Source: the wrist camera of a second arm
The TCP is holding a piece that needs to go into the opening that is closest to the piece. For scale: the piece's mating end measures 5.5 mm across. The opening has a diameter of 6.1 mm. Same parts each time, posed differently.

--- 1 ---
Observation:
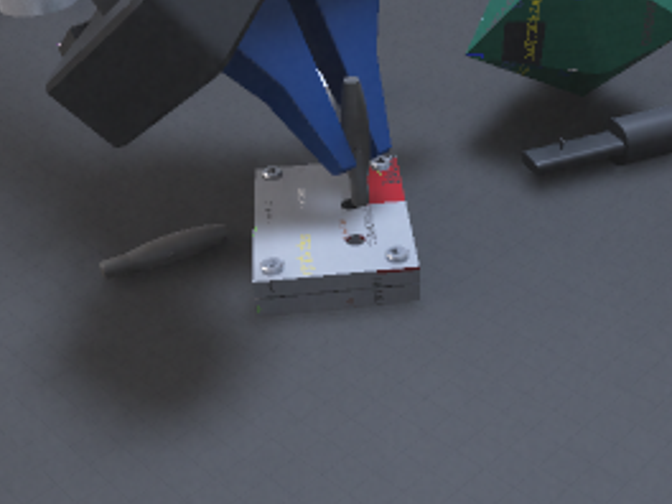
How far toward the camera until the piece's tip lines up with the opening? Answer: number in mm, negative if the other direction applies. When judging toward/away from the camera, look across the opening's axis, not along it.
0.0
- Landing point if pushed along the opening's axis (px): (360, 203)

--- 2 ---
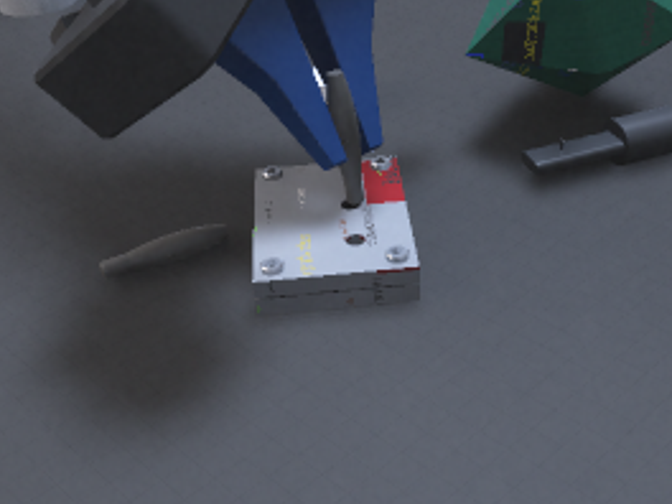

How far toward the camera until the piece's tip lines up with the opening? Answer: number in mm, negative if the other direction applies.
-0.9
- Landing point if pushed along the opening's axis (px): (356, 205)

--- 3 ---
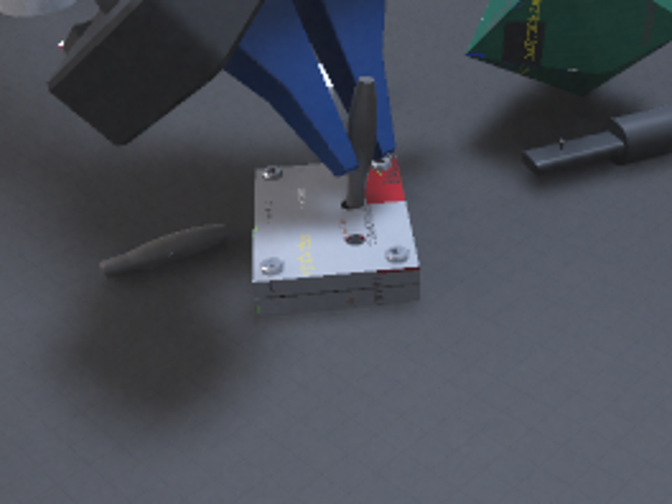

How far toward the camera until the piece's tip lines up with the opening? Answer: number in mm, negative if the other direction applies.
-1.4
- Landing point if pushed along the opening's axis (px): (355, 206)

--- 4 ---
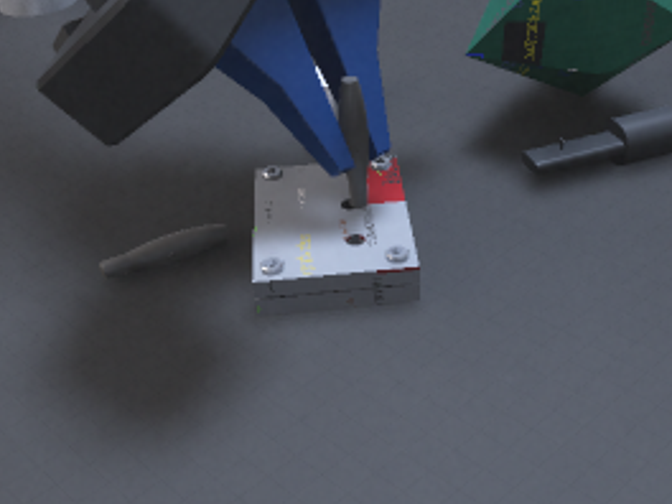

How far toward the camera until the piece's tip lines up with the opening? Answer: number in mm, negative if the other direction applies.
-3.8
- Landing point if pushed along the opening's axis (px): (359, 209)

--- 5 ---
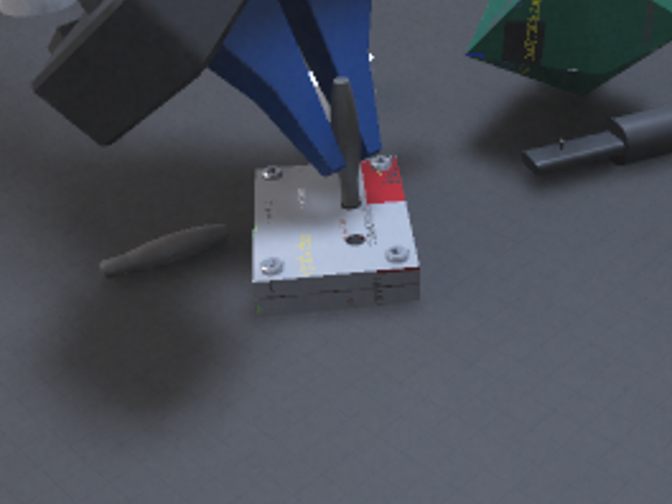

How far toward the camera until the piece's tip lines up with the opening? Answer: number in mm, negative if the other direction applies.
0.0
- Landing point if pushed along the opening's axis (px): (351, 204)

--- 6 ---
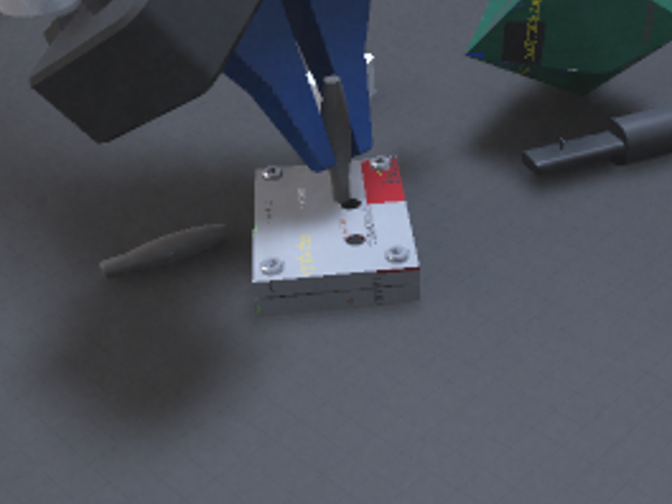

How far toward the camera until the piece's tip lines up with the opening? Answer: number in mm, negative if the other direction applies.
3.1
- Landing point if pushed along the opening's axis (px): (341, 199)

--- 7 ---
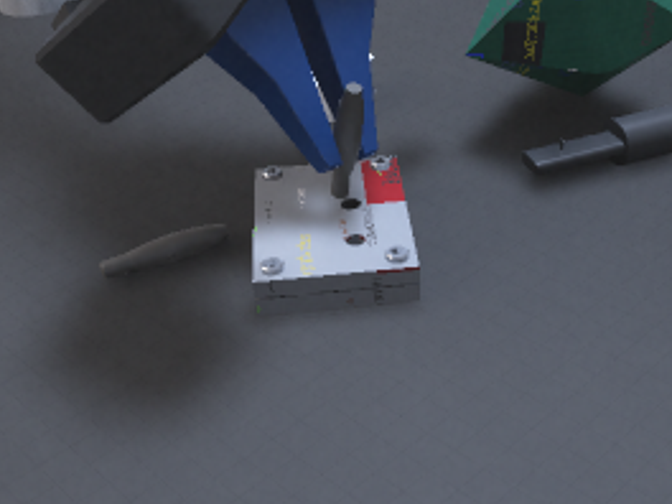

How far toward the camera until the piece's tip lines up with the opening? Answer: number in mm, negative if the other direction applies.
4.4
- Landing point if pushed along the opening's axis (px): (339, 197)

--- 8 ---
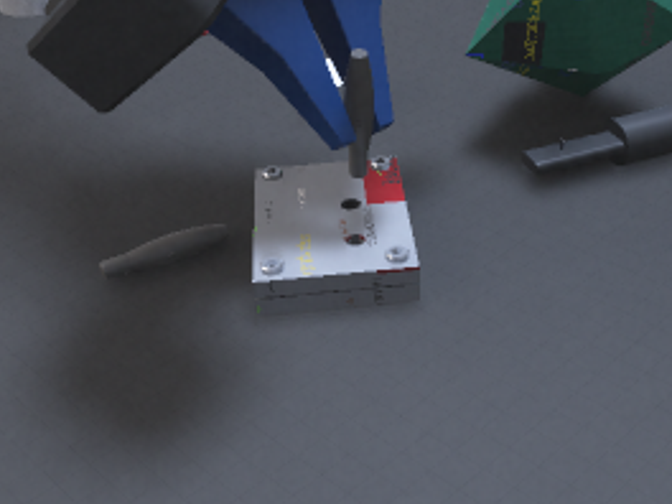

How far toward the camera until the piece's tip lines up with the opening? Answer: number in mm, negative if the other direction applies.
-4.2
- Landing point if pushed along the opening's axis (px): (361, 210)
